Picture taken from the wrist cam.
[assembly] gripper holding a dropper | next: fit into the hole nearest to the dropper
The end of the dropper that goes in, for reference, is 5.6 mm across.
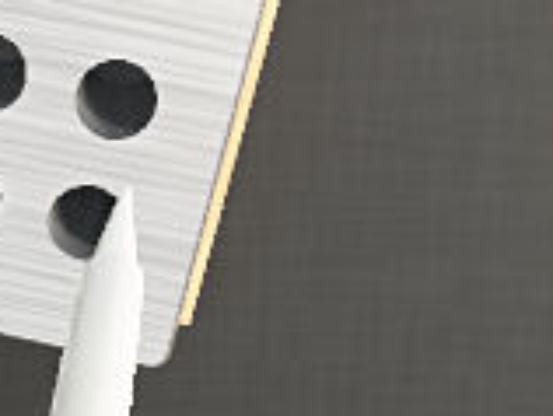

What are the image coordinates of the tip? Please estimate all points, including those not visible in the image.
(125, 191)

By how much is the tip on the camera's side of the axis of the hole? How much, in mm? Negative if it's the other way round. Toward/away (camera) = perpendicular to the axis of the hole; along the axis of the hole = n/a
-1.6

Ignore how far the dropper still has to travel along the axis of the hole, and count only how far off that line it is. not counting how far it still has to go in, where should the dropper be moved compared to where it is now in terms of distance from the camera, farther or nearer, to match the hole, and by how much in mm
nearer, 1.6 mm

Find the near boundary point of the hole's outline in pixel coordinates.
(121, 59)

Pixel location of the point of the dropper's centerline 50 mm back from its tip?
(100, 350)

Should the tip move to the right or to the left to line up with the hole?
Left

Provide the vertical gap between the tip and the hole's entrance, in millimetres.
34.8 mm

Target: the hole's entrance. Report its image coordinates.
(115, 100)

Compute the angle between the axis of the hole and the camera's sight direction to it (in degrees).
15°

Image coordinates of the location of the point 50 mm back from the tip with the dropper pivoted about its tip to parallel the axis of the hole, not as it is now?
(105, 356)

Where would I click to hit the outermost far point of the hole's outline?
(110, 139)

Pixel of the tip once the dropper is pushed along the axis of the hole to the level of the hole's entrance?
(135, 113)
